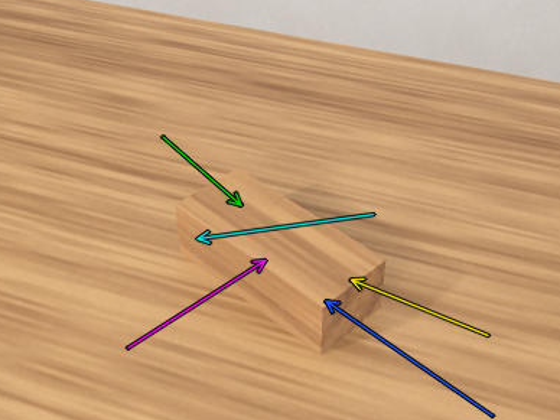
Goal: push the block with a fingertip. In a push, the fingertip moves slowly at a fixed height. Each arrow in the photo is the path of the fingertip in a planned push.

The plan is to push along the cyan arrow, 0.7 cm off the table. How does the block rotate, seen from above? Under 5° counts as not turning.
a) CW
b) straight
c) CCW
c
